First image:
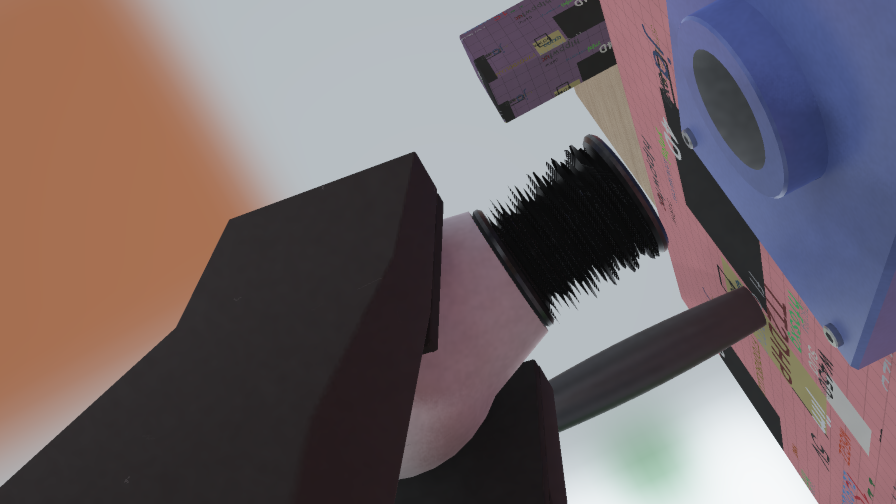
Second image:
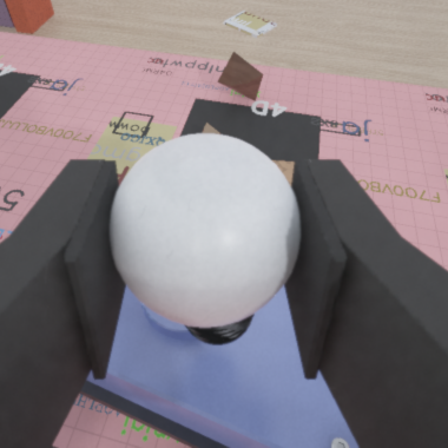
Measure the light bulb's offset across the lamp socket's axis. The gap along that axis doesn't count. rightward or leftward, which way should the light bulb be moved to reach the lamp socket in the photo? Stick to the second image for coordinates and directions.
leftward

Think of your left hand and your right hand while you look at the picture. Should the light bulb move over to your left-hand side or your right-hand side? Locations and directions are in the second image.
It should move over to the left-hand side.

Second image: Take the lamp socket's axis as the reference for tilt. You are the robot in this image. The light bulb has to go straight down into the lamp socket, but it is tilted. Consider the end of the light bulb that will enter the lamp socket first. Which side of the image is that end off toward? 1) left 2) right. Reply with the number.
2

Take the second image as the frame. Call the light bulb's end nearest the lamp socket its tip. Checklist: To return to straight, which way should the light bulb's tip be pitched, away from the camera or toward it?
The tip should be pitched 4° toward the camera.

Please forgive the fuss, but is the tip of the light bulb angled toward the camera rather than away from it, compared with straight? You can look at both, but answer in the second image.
No

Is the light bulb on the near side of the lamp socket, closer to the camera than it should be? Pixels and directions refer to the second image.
Yes

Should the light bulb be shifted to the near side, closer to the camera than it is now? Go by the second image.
No
